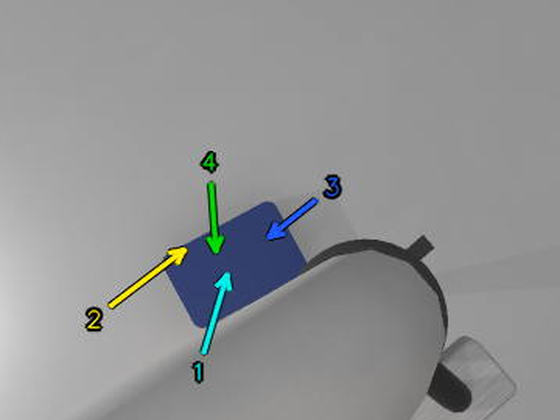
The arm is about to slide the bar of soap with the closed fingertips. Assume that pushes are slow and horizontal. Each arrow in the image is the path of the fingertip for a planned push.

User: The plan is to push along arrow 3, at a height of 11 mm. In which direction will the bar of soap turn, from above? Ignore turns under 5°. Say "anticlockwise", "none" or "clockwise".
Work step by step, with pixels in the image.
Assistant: The push goes from (314, 200) to (269, 236).
In the image, it goes mostly left.
The center of mass is at (236, 264).
The push's line passes through the center of mass.
Pushing left, through the center of mass, slides it with almost no turn.
Answer: none
